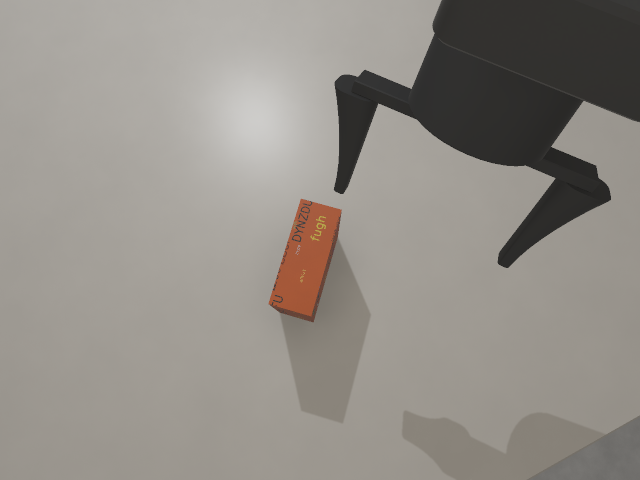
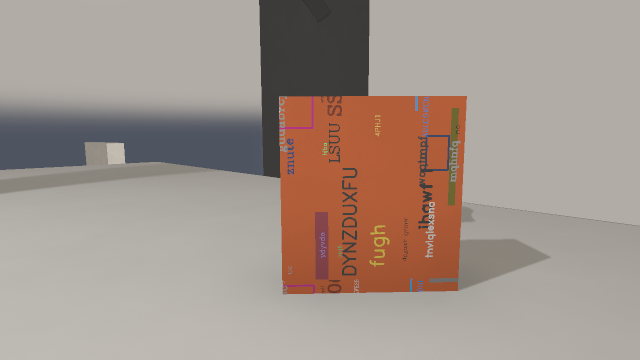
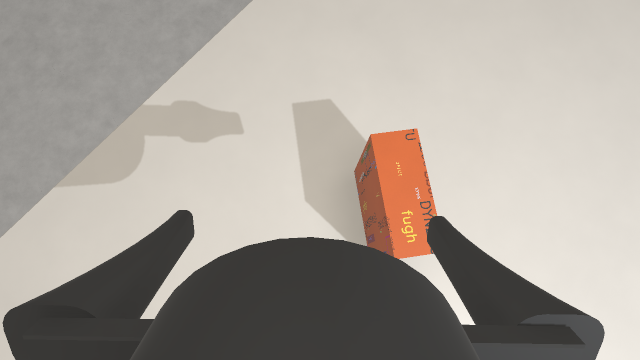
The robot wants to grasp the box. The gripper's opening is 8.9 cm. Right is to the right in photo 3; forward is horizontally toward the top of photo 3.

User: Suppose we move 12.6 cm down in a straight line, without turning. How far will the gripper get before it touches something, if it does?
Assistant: About 6.7 cm
